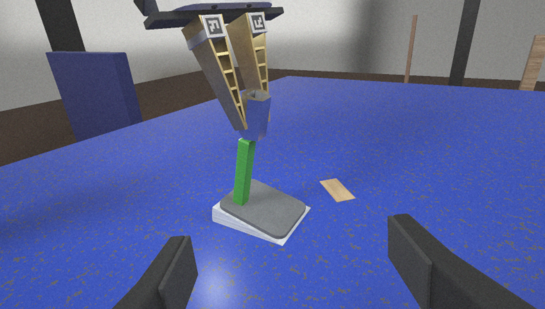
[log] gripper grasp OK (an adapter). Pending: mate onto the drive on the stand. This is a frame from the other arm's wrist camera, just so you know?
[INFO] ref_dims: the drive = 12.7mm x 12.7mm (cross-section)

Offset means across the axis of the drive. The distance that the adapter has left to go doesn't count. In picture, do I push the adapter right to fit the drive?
No

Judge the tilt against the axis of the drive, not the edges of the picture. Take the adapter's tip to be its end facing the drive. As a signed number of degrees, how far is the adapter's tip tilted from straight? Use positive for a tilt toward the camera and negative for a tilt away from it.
-6°

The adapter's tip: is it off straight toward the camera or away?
Away, by 6°.
